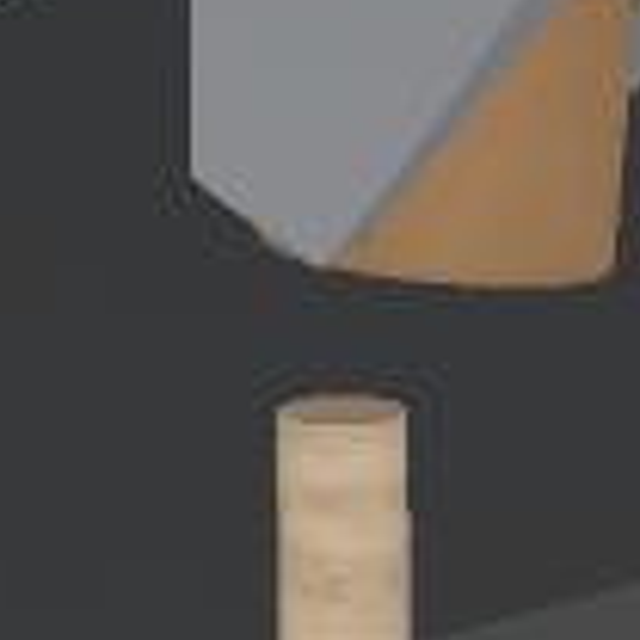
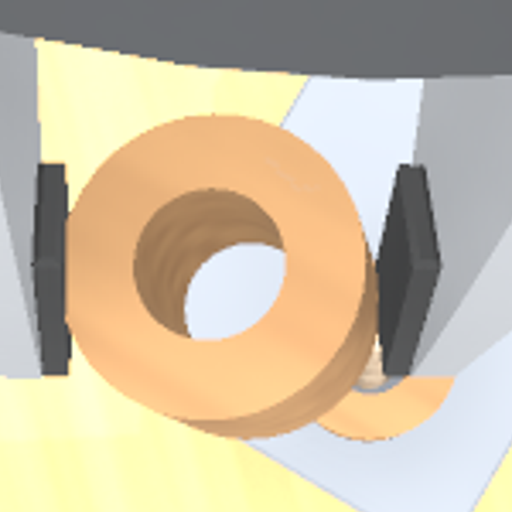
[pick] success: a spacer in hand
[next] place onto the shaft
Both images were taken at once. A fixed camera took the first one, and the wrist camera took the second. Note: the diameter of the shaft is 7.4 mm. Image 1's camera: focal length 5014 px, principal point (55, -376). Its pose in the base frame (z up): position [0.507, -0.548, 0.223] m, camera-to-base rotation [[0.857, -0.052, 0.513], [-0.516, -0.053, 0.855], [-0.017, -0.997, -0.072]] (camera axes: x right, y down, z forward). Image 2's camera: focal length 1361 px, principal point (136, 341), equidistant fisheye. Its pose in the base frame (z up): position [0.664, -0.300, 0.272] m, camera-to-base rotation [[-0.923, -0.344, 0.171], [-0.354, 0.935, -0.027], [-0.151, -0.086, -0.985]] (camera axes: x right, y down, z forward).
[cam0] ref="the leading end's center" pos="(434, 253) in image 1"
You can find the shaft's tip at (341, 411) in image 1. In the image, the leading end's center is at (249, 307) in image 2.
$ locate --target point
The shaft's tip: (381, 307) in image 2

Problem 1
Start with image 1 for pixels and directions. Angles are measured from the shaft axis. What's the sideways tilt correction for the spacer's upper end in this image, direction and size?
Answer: Left, 6°
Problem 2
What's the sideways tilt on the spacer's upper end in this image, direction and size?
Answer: Right, 6°
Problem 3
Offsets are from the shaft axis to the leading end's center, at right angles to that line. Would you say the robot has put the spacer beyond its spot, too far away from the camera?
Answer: Yes
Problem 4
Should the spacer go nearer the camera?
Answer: Yes
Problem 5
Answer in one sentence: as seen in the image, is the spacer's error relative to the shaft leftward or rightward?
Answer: Its error is rightward.
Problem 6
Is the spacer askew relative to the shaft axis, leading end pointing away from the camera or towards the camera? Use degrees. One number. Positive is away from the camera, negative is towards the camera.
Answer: -2
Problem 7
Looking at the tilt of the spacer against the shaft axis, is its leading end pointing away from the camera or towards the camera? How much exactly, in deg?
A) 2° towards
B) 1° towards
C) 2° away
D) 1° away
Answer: A
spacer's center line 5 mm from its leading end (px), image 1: (441, 169)
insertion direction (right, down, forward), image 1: [0.02, 1.00, 0.07]
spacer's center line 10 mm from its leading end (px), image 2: (227, 284)
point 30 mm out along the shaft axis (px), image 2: (393, 253)
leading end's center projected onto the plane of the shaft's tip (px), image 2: (255, 316)
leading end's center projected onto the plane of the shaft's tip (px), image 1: (435, 375)
